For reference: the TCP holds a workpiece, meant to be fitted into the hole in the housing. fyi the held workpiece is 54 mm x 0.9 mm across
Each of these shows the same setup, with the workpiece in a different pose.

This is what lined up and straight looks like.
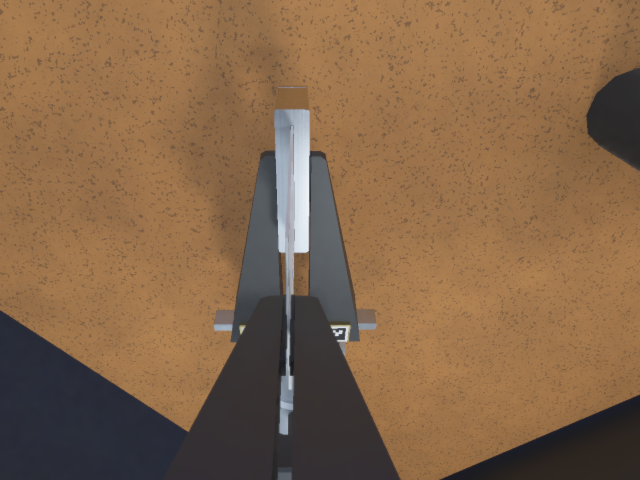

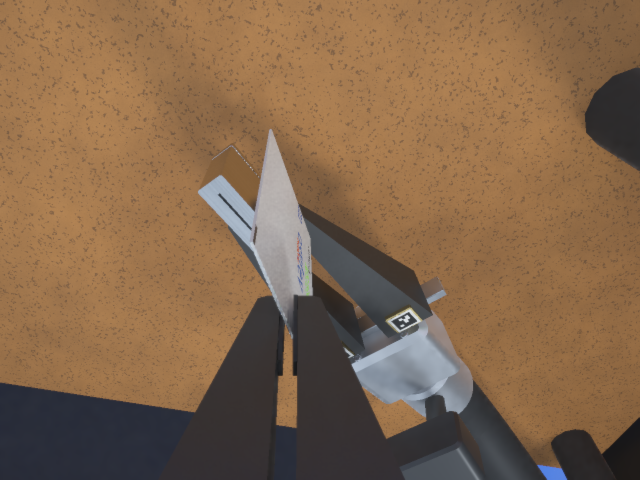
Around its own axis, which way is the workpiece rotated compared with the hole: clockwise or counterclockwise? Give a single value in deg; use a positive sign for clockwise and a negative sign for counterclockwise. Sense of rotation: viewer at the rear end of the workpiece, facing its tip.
+18.8
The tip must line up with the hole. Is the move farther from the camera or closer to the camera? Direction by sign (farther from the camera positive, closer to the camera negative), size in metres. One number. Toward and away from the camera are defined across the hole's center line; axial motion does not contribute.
+0.0278
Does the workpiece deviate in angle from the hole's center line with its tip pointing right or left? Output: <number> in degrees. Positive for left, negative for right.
0.0
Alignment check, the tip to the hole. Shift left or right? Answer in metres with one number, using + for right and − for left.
-0.0126
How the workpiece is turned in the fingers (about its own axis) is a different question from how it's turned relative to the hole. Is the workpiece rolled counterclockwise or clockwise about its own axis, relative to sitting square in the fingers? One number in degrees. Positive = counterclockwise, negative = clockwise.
+17.3
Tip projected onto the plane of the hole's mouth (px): [291, 185]
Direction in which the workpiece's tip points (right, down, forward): [-0.03, -0.53, 0.85]

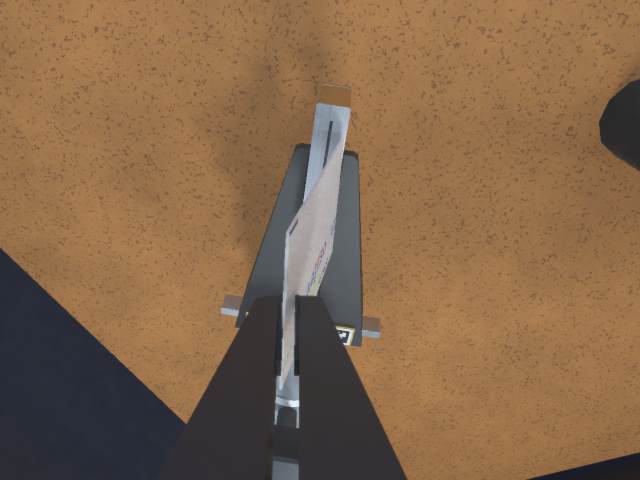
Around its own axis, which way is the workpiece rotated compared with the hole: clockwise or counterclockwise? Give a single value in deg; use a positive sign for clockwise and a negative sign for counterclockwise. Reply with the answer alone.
-3.8
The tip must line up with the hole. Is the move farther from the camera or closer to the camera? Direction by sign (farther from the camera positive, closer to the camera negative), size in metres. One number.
-0.0042
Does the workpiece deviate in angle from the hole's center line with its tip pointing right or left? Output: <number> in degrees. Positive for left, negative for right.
-7.8
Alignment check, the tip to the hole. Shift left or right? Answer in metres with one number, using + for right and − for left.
-0.0073
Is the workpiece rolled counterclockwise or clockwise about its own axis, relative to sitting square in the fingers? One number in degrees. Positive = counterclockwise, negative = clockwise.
-3.4
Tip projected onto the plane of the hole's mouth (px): [337, 192]
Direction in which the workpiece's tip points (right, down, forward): [0.21, -0.47, 0.86]

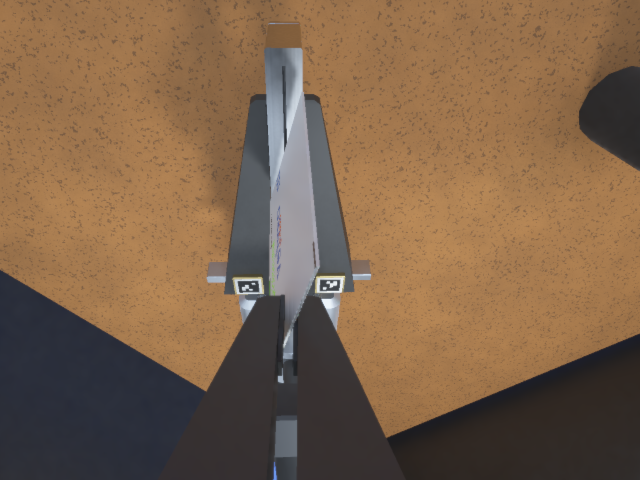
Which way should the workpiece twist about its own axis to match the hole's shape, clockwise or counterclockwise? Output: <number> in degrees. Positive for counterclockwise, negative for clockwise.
+14.8
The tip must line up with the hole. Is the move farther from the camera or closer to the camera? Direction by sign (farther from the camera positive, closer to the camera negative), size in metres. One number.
-0.0055
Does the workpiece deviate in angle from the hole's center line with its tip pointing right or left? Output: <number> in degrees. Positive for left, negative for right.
+1.4
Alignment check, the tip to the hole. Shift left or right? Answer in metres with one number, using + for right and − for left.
-0.0001
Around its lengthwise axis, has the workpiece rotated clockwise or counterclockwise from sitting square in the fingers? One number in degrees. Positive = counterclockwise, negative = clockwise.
-15.1
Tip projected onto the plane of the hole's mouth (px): [285, 146]
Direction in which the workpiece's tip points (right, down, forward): [-0.06, -0.71, 0.70]

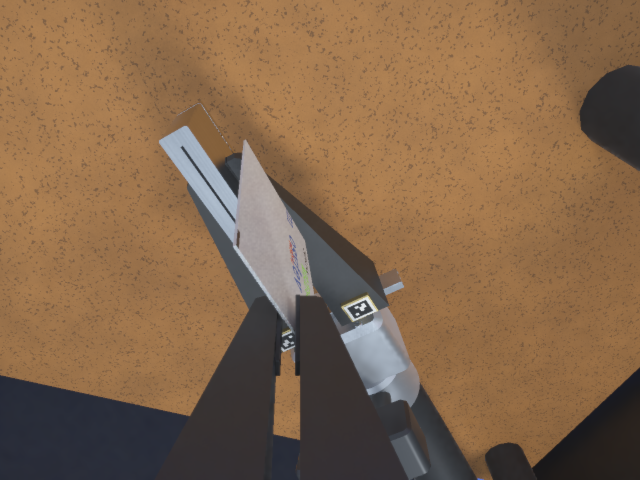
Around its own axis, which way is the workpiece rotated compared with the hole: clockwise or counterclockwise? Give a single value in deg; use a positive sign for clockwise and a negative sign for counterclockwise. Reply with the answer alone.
+1.8
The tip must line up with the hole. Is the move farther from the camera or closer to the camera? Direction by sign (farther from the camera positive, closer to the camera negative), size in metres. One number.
+0.0076
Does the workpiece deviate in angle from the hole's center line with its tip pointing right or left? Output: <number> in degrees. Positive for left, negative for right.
+2.0
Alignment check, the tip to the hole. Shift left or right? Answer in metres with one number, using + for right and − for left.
-0.0241
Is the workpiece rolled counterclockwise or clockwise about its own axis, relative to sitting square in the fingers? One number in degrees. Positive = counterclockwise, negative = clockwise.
+26.6
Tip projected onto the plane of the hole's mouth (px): [276, 192]
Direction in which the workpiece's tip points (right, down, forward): [-0.11, -0.50, 0.86]

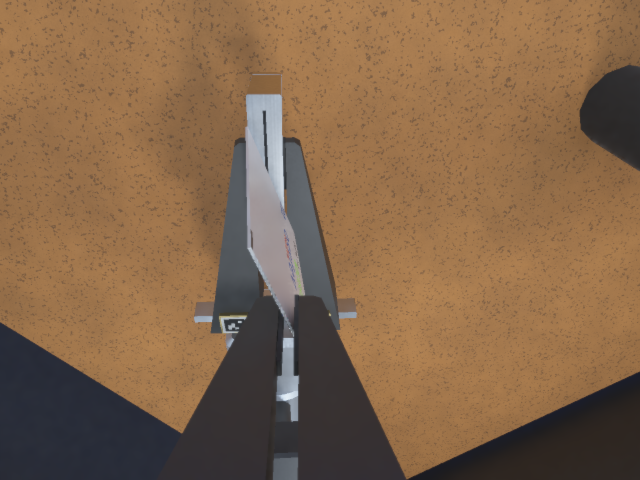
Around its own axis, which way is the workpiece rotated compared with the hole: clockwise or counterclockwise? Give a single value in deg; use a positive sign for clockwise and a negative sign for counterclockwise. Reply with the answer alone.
-19.5
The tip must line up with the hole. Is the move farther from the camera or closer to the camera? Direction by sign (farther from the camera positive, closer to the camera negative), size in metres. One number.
-0.0028
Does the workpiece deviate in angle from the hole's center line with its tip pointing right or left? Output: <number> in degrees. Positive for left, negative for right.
+4.5
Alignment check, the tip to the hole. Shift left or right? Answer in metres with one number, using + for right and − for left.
-0.0023
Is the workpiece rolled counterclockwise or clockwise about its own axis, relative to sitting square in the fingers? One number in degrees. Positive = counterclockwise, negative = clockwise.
+19.4
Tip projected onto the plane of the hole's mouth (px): [271, 179]
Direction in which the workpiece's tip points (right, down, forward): [-0.13, -0.55, 0.82]

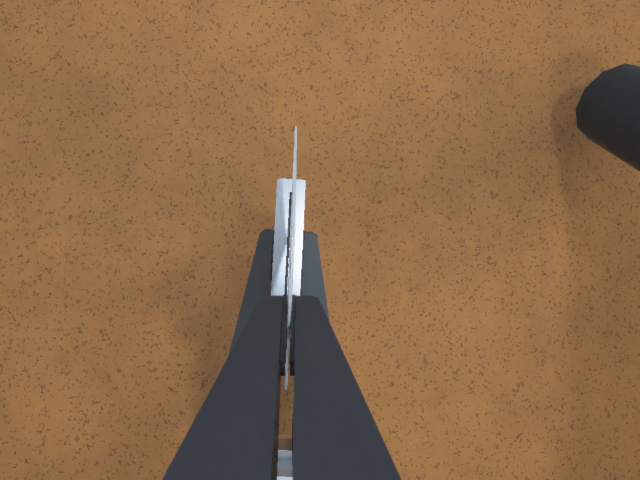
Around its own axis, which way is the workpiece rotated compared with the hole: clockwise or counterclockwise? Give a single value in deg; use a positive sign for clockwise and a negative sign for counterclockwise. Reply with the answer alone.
-0.5
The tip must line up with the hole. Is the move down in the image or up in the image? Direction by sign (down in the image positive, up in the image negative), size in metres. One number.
+0.0248
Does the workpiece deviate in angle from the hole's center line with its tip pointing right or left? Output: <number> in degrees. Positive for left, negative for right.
-1.5
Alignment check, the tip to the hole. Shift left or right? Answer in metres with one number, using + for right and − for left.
-0.0020
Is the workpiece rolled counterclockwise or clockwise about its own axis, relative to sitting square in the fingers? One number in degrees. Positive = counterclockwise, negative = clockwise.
-3.1
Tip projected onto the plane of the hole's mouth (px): [292, 196]
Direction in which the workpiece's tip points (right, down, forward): [-0.03, -0.53, 0.85]

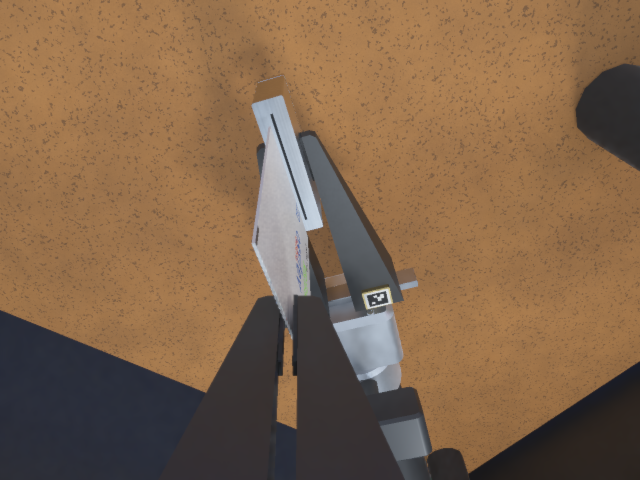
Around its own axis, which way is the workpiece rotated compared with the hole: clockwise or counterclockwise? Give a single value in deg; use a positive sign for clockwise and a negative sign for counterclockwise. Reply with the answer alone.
0.0
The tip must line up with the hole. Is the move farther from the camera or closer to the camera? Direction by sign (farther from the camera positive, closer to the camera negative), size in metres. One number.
0.0000
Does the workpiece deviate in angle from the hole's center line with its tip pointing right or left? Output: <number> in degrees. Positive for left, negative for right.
0.0
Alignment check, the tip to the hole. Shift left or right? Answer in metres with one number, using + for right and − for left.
+0.0001
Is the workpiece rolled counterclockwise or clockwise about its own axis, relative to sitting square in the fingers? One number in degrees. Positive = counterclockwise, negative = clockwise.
+16.2
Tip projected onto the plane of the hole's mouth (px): [289, 170]
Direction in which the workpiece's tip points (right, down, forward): [-0.04, -0.54, 0.84]
